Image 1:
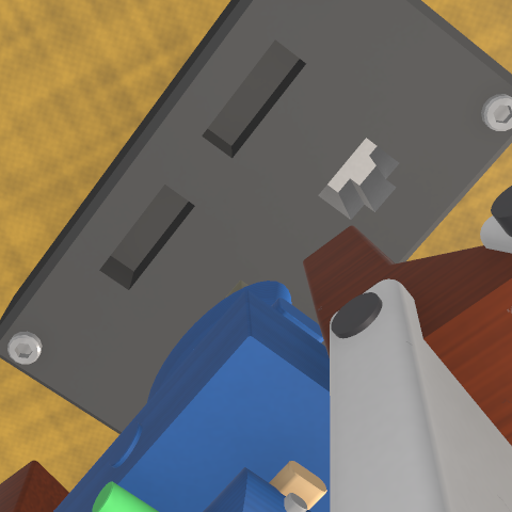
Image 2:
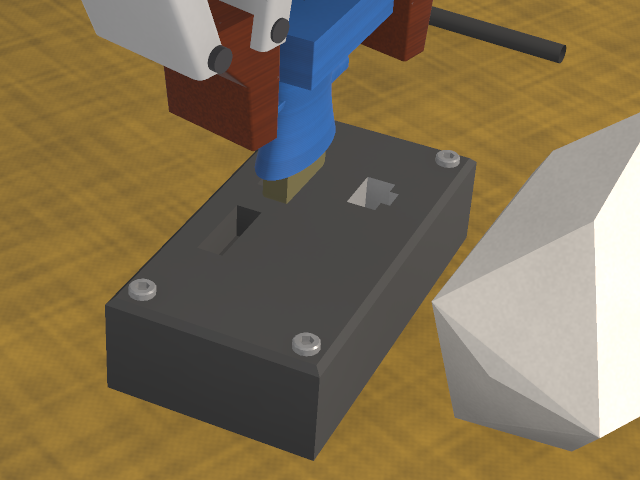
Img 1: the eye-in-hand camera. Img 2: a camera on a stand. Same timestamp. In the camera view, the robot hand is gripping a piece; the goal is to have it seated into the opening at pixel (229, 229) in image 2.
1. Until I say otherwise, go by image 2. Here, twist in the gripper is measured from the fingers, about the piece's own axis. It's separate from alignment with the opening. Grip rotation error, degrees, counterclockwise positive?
+13°
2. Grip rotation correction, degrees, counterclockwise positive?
-13°
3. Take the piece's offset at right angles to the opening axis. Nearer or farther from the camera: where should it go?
farther
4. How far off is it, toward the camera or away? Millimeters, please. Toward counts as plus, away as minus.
+5.8 mm
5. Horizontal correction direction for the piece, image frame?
left
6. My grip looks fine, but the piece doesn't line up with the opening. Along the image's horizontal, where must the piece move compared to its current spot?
To the left of it.
